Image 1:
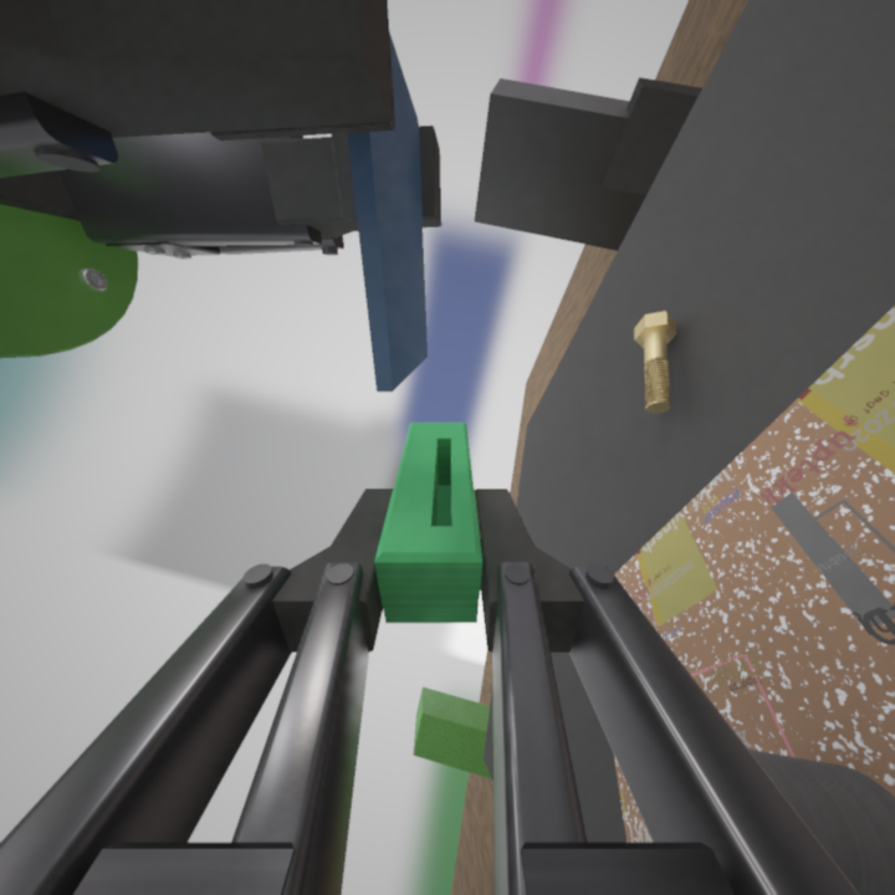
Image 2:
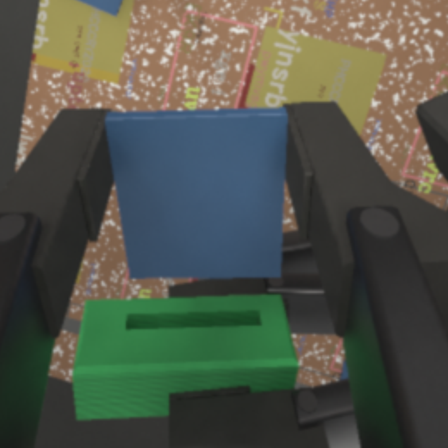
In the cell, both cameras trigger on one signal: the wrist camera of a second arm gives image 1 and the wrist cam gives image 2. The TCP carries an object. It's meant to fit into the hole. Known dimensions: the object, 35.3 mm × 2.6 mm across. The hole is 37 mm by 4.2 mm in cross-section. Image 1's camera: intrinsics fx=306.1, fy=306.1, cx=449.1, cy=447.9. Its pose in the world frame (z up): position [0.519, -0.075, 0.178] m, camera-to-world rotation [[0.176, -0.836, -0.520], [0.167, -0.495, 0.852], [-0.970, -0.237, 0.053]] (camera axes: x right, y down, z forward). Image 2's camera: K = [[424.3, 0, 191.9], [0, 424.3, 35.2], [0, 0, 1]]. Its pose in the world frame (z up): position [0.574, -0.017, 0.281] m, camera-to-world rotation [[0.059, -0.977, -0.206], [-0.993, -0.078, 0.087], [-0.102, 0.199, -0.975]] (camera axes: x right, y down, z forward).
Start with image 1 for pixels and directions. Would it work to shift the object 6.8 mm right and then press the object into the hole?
Not yet. Tilt the object's back end 5 degrees towards the camera, pivoting on its leading end. Twist it 5 degrees counterclockwise, as seen from its back end. Then make that move, and slide it straight in.
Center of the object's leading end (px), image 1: (408, 370)
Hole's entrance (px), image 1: (443, 472)
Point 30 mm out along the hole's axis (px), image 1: (441, 349)
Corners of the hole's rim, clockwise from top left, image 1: (437, 437), (451, 437), (452, 526), (430, 526)
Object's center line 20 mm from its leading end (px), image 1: (401, 255)
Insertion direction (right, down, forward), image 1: [0.00, 0.86, 0.50]
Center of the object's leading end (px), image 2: (204, 273)
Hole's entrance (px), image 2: (193, 319)
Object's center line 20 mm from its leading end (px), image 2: (200, 209)
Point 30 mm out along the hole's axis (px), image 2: (198, 238)
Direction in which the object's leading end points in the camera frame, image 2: [0.05, 0.92, 0.39]
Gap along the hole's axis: 26.1 mm
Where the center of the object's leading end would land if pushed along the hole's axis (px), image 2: (199, 345)
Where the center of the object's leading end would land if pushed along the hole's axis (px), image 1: (415, 475)
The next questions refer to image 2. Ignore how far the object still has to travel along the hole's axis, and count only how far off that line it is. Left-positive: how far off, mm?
-1.9 mm
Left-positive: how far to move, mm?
1.9 mm
